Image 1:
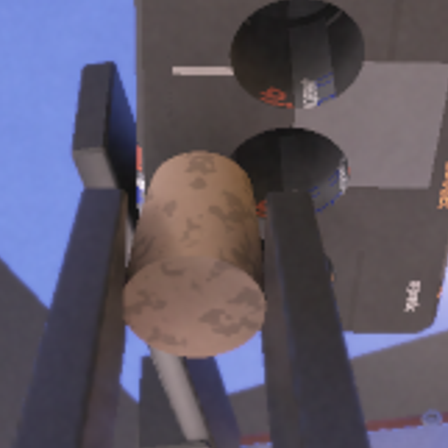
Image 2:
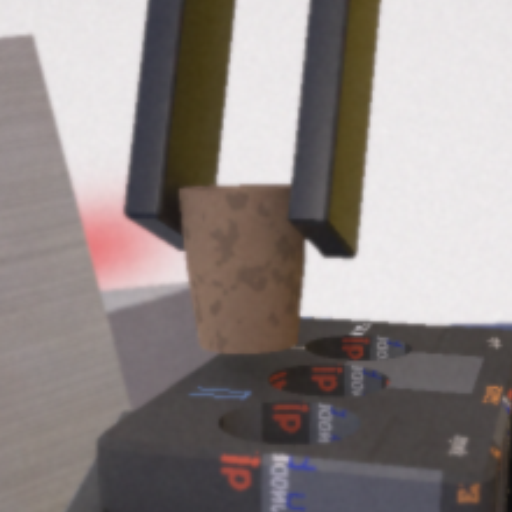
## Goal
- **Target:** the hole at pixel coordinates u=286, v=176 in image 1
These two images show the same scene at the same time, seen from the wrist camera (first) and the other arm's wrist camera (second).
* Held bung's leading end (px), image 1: [200, 192]
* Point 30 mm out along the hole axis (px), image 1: [296, 315]
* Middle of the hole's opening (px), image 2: [328, 379]
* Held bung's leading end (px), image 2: [248, 343]
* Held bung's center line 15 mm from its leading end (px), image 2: [245, 251]
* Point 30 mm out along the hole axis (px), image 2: [331, 189]
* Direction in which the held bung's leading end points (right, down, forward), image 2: [0.02, 0.97, 0.24]
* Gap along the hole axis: 5 mm
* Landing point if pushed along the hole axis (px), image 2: [248, 372]
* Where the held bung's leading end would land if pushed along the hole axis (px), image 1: [201, 171]
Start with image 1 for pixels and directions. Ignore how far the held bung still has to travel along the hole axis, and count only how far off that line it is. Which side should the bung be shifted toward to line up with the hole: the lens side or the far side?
the far side
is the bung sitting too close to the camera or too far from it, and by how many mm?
too close to the camera, 1 mm
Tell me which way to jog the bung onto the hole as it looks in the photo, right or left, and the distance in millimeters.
Right, 14 millimeters
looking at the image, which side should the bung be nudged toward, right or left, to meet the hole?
right
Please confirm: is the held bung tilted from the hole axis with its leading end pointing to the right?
Yes
